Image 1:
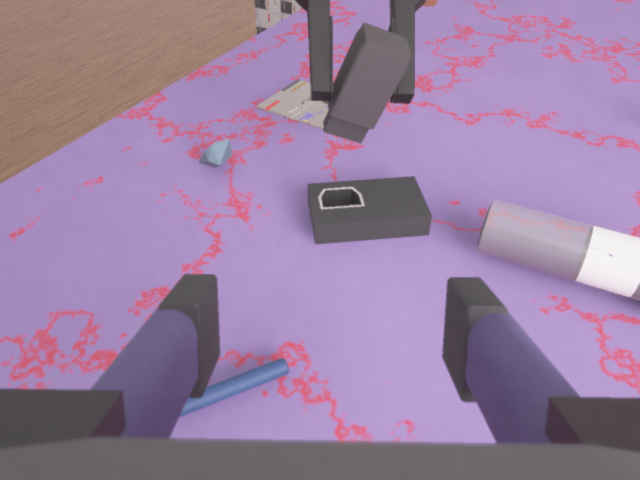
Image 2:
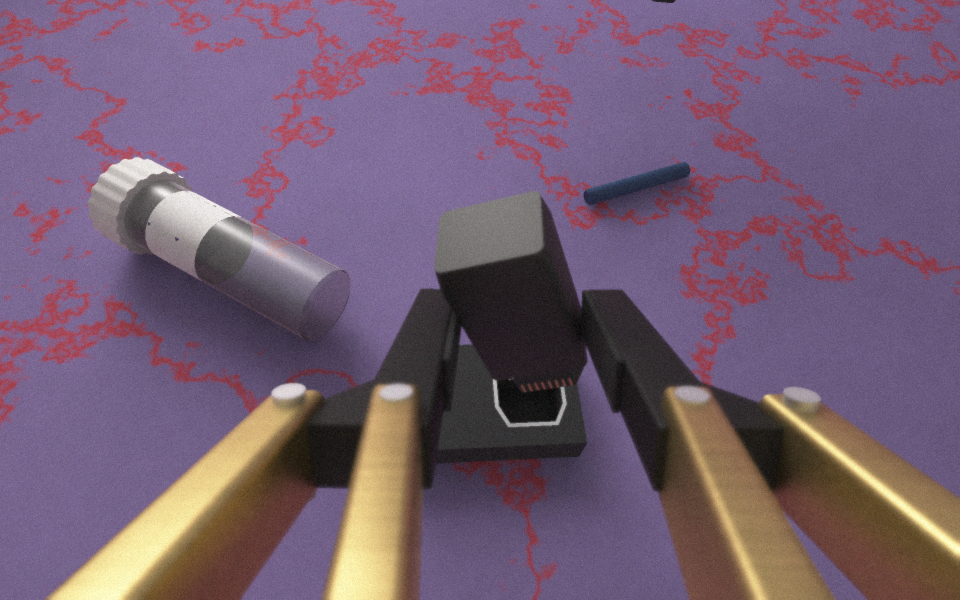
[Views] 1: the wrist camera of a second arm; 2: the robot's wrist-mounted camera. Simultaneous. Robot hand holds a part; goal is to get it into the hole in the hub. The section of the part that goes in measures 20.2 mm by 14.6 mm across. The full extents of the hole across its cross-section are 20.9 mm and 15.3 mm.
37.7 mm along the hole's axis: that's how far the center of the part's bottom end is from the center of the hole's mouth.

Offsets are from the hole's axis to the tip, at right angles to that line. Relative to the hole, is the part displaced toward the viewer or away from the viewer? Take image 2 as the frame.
Toward the viewer
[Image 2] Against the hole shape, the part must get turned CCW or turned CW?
CCW
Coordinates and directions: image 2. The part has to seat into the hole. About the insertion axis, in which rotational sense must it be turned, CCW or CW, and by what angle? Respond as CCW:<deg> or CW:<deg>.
CCW:4
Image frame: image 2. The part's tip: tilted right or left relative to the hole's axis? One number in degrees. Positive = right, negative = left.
22
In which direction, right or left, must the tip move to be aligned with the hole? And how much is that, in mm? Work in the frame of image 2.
1.8 mm left
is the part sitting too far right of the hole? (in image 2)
yes
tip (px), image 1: (341, 129)
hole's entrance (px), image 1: (340, 197)
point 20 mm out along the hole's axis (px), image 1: (341, 166)
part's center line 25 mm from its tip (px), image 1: (362, 88)
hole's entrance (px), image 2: (530, 400)
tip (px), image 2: (547, 365)
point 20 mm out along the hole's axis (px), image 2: (538, 372)
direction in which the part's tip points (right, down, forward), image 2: [0.32, 0.60, 0.73]
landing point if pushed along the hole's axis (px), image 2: (530, 419)
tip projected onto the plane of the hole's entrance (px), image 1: (339, 190)
